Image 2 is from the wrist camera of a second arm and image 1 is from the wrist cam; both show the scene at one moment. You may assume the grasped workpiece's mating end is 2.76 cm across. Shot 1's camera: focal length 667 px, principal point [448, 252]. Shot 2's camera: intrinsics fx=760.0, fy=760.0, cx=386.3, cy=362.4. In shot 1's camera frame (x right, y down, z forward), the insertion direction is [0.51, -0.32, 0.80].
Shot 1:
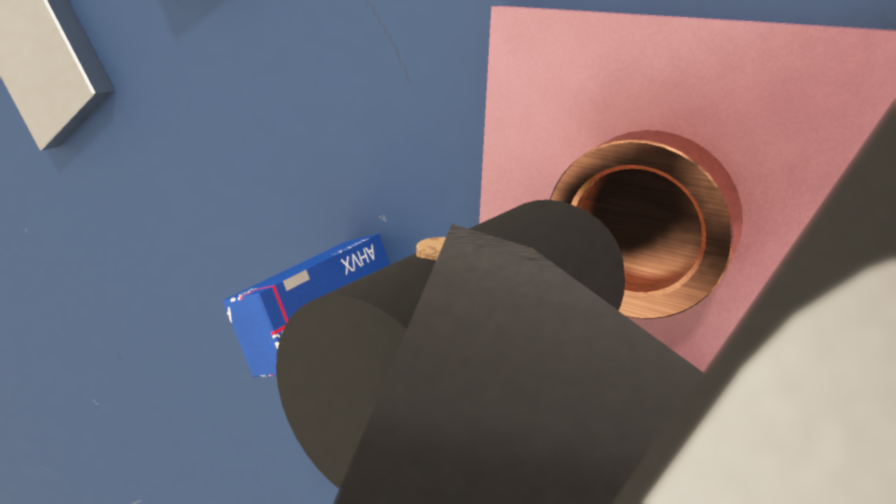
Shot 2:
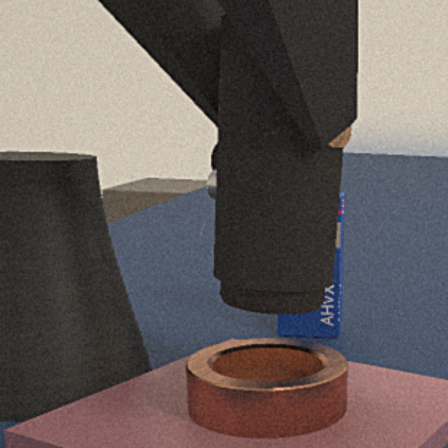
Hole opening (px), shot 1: [632, 233]
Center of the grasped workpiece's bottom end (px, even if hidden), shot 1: [563, 264]
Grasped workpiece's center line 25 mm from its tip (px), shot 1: [510, 302]
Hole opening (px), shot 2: [268, 361]
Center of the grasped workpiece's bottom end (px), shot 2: [272, 301]
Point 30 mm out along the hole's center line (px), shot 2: [267, 244]
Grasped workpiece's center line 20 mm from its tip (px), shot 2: [276, 226]
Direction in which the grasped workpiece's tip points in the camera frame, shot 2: [-0.10, 0.95, 0.31]
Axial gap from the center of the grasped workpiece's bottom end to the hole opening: 13 mm
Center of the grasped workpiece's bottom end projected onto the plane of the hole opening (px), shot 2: [272, 347]
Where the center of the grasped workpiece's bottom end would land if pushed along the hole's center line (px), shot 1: [584, 246]
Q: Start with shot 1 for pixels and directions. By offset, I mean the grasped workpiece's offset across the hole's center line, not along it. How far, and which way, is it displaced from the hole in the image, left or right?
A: 11 mm left
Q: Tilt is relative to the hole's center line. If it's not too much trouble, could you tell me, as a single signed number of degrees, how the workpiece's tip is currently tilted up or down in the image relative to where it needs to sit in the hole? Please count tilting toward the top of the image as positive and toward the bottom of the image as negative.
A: -3°
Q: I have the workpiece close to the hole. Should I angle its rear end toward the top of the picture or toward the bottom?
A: Bottom
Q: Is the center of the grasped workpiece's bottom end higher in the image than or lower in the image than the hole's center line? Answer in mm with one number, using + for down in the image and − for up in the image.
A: 5
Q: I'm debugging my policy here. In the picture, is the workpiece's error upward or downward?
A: Downward
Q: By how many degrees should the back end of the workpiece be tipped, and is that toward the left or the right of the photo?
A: 2°, toward the right.
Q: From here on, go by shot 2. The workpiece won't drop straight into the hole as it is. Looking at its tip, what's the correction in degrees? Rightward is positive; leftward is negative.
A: +3°
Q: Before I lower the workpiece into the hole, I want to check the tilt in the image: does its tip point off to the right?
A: No
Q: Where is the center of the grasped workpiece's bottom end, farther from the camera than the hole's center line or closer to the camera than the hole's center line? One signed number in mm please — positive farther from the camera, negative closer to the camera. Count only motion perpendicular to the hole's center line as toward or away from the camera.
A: 12
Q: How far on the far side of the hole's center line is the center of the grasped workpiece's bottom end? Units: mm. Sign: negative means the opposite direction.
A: 12
